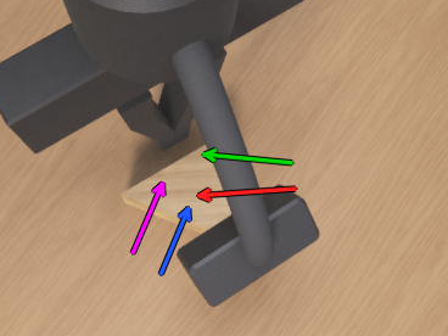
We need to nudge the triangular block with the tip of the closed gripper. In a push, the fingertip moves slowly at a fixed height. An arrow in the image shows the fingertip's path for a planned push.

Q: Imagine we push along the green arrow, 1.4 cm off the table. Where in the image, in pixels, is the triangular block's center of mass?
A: (193, 193)

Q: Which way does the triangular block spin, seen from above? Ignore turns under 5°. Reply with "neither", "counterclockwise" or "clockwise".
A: counterclockwise
